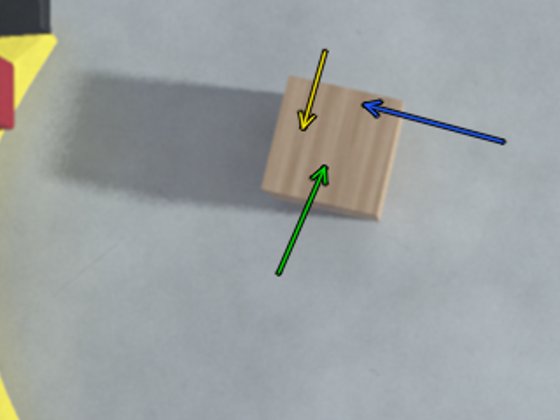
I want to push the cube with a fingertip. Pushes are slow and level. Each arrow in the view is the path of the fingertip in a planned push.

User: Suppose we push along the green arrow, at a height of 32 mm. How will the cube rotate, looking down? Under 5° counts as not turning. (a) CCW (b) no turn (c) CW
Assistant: b

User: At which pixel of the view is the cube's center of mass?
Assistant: (336, 151)

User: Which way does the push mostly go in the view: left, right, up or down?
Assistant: up

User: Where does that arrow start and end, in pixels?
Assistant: From (278, 273) to (324, 167)
